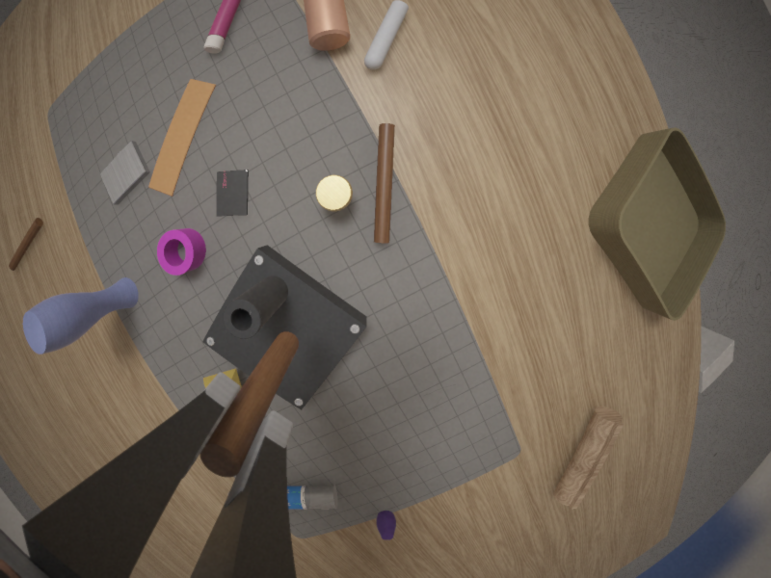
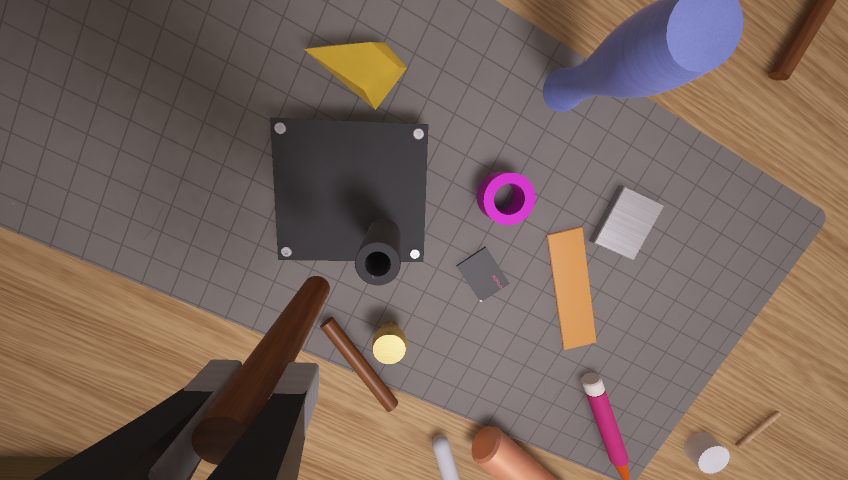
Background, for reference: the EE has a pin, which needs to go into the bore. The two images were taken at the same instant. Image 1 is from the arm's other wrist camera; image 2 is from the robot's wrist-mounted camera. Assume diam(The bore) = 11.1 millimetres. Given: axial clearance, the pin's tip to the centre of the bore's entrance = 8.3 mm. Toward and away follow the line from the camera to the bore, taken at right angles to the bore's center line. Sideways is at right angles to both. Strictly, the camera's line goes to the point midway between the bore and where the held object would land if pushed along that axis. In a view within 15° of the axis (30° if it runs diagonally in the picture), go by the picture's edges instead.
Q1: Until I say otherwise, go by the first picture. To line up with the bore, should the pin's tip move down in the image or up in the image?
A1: up

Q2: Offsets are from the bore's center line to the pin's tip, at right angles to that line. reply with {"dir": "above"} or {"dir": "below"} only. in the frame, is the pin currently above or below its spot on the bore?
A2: {"dir": "below"}

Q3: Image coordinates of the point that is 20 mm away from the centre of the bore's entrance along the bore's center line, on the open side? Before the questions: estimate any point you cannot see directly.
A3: (225,334)

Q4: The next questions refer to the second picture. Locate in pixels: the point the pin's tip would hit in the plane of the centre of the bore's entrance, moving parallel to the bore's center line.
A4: (321,281)

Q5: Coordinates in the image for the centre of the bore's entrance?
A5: (377,264)

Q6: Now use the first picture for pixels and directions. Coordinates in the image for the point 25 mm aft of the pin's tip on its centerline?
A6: (273,366)

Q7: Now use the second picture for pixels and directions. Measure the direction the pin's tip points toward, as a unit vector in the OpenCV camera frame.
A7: [-0.08, -0.22, 0.97]

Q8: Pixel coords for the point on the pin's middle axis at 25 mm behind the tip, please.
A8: (300,314)

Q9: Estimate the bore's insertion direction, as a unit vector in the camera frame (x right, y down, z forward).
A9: [-0.07, -0.22, 0.97]

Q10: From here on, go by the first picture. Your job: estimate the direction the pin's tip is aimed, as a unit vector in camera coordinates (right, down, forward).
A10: [-0.05, -0.21, 0.98]

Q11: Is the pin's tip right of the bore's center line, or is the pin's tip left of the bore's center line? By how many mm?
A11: right, 24.0 mm

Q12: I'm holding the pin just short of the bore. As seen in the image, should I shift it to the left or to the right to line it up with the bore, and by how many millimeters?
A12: To the left, 24.0 mm

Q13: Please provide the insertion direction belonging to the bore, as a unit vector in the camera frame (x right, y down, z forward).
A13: [-0.06, -0.22, 0.97]

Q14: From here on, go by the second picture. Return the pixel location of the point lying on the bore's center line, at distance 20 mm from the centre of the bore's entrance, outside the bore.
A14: (374,279)

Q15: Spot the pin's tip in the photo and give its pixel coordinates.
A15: (316,288)

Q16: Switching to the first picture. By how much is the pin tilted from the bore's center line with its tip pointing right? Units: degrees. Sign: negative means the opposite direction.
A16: 0

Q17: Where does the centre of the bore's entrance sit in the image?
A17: (241,319)

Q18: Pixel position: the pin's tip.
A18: (287,342)

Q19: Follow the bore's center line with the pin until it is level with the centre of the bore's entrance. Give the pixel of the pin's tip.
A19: (291,336)

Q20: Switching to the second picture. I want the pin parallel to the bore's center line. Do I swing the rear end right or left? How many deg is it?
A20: left, 1 degree
